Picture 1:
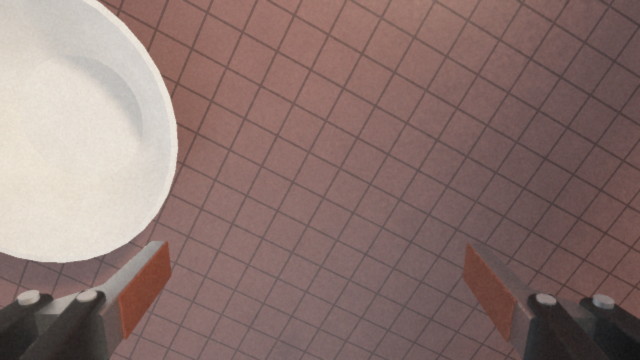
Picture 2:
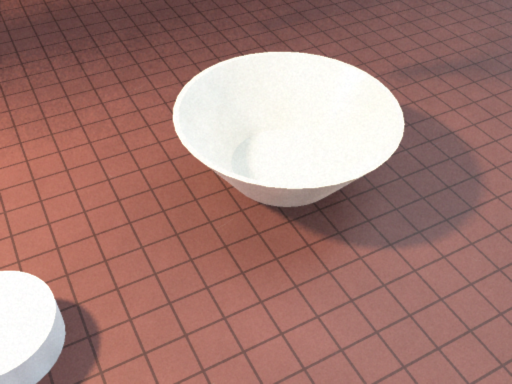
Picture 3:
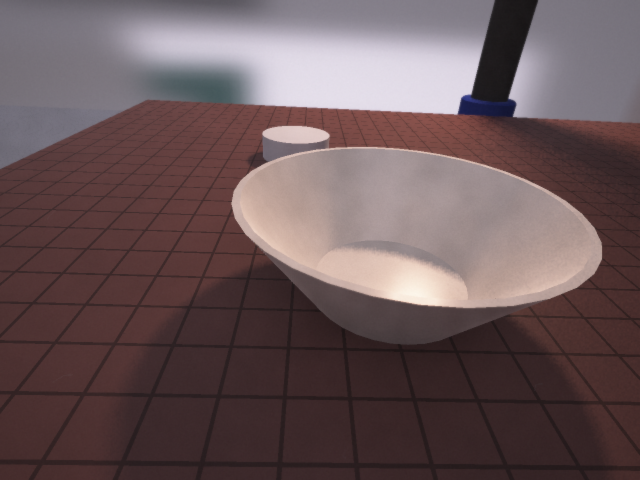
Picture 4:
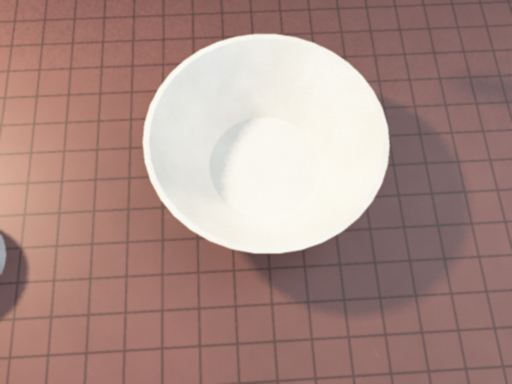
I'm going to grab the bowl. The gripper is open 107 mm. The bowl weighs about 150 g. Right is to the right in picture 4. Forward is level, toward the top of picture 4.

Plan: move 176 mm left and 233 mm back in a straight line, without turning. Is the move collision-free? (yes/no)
yes
